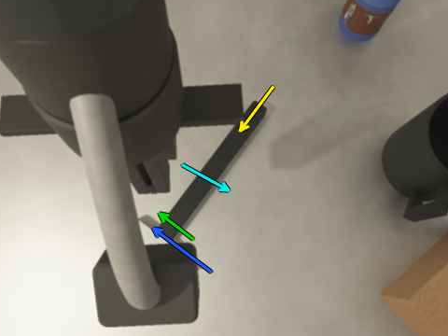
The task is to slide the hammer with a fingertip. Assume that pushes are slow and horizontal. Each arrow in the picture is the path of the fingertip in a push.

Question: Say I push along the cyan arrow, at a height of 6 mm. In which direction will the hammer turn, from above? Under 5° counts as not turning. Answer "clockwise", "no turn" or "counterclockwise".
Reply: clockwise
